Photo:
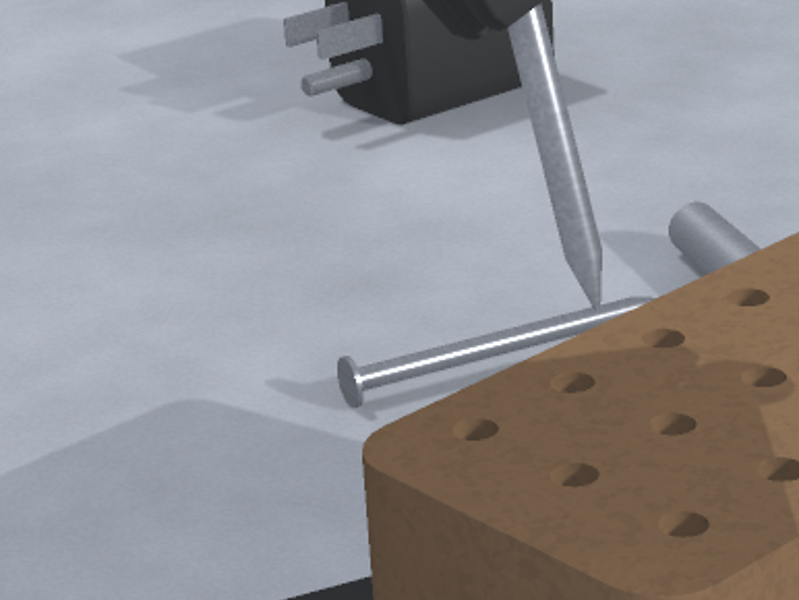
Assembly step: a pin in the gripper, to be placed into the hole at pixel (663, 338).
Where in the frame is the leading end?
[597, 310]
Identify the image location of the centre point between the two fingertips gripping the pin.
[516, 14]
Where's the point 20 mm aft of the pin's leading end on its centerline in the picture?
[551, 125]
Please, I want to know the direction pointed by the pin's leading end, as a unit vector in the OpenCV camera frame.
[0.24, 0.97, -0.01]
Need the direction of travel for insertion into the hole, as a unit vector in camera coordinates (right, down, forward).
[0.07, 0.93, 0.35]
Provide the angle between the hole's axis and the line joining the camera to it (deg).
64
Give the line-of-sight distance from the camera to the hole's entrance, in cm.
25.2 cm
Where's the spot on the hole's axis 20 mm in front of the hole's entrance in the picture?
[658, 164]
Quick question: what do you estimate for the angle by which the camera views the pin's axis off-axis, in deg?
85
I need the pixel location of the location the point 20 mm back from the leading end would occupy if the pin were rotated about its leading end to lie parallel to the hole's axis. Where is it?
[591, 132]
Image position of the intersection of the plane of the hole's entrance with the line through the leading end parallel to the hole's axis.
[599, 353]
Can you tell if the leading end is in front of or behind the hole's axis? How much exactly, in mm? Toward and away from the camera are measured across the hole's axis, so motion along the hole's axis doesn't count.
3.4 mm in front
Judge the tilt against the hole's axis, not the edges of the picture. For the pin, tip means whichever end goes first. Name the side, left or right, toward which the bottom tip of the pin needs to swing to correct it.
left
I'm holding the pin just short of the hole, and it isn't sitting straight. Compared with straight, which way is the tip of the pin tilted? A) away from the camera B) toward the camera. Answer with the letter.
B
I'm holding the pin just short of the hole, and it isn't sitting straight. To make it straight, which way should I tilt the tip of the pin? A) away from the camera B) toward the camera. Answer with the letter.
A
